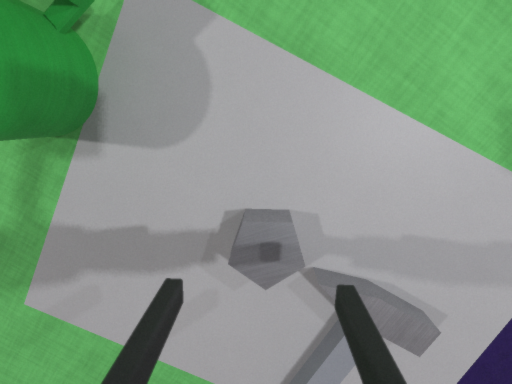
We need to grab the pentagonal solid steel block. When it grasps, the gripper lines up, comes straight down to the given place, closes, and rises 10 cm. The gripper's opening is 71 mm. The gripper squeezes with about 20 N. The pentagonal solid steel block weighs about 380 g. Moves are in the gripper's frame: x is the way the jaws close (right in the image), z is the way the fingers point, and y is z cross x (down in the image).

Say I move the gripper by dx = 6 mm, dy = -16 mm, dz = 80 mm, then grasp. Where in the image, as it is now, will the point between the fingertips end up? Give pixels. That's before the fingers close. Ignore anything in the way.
(269, 208)

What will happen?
It's held firmly, and lifts cleanly.

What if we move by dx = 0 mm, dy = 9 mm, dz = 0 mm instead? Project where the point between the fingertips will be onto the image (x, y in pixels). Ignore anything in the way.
(258, 309)

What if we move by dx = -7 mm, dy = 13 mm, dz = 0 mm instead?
(242, 315)

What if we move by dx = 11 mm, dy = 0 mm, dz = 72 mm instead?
(276, 234)

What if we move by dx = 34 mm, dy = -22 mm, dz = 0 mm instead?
(335, 252)

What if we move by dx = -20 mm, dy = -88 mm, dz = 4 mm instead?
(217, 96)

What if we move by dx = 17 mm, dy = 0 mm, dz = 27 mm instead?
(290, 266)

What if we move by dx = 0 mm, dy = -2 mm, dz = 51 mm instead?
(260, 243)

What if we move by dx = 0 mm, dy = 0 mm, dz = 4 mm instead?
(259, 287)
